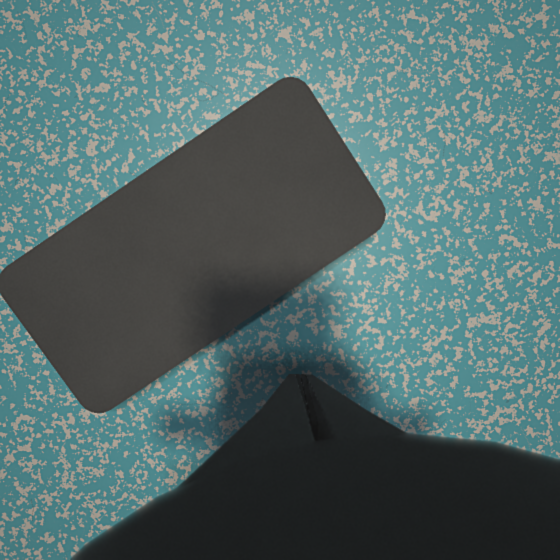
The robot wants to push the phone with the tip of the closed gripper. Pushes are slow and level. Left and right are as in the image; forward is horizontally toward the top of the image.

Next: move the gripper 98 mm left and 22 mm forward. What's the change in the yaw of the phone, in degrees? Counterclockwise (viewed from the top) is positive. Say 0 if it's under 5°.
-26

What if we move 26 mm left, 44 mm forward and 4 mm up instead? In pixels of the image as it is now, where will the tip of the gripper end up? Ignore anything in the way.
(233, 284)

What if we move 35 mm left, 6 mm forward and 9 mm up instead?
(205, 386)

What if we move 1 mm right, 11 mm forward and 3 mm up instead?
(303, 367)
